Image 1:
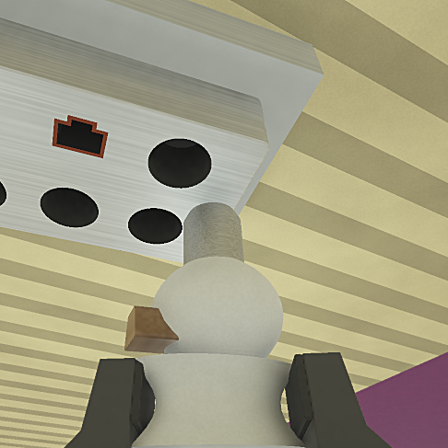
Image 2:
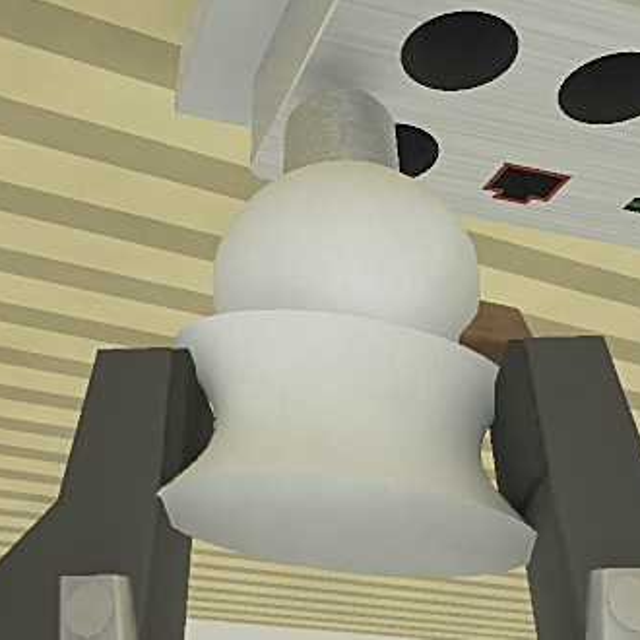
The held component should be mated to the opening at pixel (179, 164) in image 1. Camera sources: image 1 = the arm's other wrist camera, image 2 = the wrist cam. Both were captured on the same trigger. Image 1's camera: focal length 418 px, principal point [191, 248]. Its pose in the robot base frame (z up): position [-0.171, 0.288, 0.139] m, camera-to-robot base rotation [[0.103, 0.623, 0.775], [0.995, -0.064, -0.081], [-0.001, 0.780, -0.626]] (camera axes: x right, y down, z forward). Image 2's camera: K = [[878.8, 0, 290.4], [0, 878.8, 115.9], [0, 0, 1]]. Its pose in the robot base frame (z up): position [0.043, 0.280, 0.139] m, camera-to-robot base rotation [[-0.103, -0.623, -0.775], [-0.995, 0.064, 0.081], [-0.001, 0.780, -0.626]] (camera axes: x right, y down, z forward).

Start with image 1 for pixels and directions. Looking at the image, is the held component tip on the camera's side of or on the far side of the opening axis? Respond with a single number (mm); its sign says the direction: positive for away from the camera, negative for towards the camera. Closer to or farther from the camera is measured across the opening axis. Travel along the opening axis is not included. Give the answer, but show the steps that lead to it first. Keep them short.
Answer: Image 1: tip at [211, 216], opening at [179, 164]
Image 2: tip at [339, 120], opening at [387, 154]
Let g be the gap along the axis, d the offset away from image 1's camera, and s the offset to the right in image 1
s ≈ 9.7 mm
In image 1 it looks 15.8 mm out along the axis: 0.64 g + 0.77 d - 0.05 s = 15.8
In image 2 it looks -6.5 mm out along the axis: 0.81 g - 0.58 d - 0.07 s = -6.5
Solving: g = 5.0 mm, d = 17.0 mm
So: 17.0
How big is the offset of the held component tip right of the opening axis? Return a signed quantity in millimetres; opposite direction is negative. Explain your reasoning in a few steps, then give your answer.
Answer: Tip at [211, 216], opening at [179, 164]
Gap along the axis ≈ 5.1 mm
Pushed straight in, it lands at [211, 204]
Its miss has a component of 31.1 px right
Scale that way ≈ 3.19 px/mm
Offset = 31.1 / 3.19 = 9.7 mm
So: 9.7
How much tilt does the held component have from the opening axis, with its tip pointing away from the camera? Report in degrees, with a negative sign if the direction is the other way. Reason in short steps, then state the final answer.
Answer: Tip at [211, 216]
50 mm back along its center line: [218, 374]
If it were straight, that would be at [217, 364]
The difference has a component of 12.6 px away from the camera
At about 1.58 px/mm, that's 12.6 / 1.58 = 8.0 mm
Its back end leans asin(8.0 / 50) = 9° that way, so its tip points towards the camera
So: -9
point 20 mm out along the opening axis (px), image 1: [178, 213]
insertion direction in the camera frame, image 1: [0.00, -0.78, 0.63]
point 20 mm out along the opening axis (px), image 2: [395, 248]
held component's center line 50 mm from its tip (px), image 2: [348, 386]
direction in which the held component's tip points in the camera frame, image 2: [0.02, -0.67, 0.74]
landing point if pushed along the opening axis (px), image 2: [338, 96]
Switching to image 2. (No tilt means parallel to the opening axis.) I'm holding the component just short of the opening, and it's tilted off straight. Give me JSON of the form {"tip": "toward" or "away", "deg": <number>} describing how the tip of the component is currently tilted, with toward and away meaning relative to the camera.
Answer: {"tip": "away", "deg": 9}
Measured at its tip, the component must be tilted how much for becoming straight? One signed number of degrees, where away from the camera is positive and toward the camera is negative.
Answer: -9°
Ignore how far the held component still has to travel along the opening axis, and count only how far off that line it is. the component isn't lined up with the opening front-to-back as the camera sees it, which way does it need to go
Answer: back, away from the camera
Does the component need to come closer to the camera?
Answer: No.
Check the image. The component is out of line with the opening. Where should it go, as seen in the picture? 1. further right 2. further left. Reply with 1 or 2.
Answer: 1
